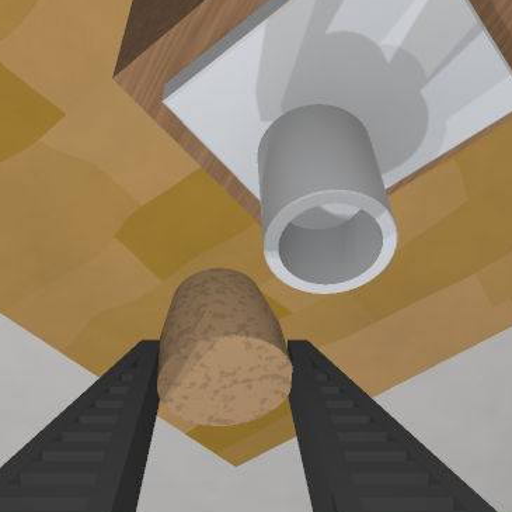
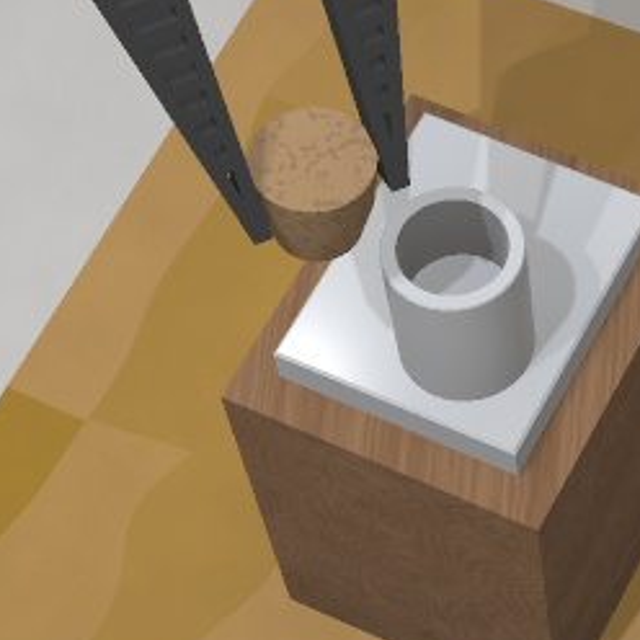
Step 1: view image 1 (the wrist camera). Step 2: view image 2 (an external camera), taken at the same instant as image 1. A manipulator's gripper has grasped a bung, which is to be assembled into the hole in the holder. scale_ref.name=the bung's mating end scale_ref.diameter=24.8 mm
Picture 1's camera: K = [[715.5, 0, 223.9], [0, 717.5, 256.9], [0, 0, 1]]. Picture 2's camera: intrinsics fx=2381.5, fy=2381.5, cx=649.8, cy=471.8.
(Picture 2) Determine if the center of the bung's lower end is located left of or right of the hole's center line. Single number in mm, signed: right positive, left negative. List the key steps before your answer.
Leading end at [317, 224], hole at [452, 247]
Gap along the axis ≈ 22.5 mm
Pushed straight in, it lands at [331, 281]
Its miss has a component of 125.1 px left
Scale that way ≈ 4.59 px/mm
Offset = 125.1 / 4.59 = 27.3 mm
So: -27.3
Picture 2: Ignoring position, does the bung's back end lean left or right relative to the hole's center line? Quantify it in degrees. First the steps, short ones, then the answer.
Leading end at [317, 224]
20 mm back along its center line: [312, 166]
If it were straight, that would be at [304, 169]
The difference has a component of 8.3 px right
At about 4.97 px/mm, that's 8.3 / 4.97 = 1.7 mm
Its back end leans asin(1.7 / 20) = 5° that way, so its leading end points left
So: Right, 5°
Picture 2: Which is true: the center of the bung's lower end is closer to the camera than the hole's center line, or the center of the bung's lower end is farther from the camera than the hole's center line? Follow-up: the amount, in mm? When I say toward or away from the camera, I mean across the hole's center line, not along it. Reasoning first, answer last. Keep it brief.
Picture 2: leading end at [317, 224], hole at [452, 247]
Picture 1: leading end at [216, 301], hole at [330, 245]
Let g be the gap along the axis, d the offset away from picture 2's camera, and s the offset to the right in picture 2
s ≈ -27.3 mm
In picture 2 it looks 8.7 mm out along the axis: 0.55 g + 0.84 d + 0.04 s = 8.7
In picture 1 it looks 7.4 mm out along the axis: 0.64 g - 0.69 d + 0.34 s = 7.4
Solving: g = 22.6 mm, d = -3.2 mm
So: Closer, 3.2 mm
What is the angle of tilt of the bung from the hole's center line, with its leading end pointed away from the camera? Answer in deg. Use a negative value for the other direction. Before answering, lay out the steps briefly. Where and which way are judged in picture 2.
If it were straight, the bung would be seen about 34° from end-on
It's seen about 36° from end-on
Its back end leans 36 - 34 = 2° farther from the camera, so its leading end points closer to the camera
So: -2
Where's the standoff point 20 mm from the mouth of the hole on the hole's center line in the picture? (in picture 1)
[340, 303]
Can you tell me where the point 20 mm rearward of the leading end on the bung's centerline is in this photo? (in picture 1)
[224, 373]
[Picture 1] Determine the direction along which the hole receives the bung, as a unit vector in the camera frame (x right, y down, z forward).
[0.00, -0.65, 0.76]
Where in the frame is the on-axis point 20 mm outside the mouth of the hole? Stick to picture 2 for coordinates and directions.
[444, 195]
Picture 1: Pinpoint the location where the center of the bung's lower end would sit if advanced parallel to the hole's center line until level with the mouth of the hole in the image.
[217, 236]
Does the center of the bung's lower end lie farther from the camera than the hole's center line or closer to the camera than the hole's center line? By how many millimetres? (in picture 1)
Closer, 6.1 mm
